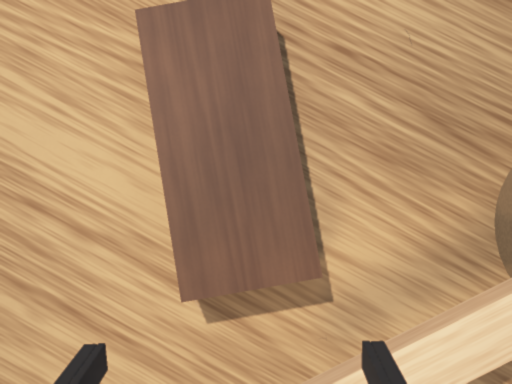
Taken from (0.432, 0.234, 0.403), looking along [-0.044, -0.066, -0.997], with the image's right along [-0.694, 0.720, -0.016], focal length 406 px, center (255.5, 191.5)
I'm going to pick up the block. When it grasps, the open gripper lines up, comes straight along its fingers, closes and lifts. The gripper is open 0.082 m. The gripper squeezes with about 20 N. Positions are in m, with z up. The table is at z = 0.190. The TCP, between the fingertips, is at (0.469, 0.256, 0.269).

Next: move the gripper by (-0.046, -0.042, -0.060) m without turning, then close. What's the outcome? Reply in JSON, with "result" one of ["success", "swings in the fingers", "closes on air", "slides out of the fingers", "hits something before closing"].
{"result": "success"}

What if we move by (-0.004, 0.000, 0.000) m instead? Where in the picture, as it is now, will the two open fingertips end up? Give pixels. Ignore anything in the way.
(116, 346) and (370, 343)

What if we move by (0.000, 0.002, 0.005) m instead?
(104, 365) and (369, 362)

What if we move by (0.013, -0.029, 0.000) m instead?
(18, 322) and (268, 319)

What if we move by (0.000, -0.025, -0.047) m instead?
(108, 280) and (293, 278)

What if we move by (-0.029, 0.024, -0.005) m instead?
(223, 339) and (469, 336)
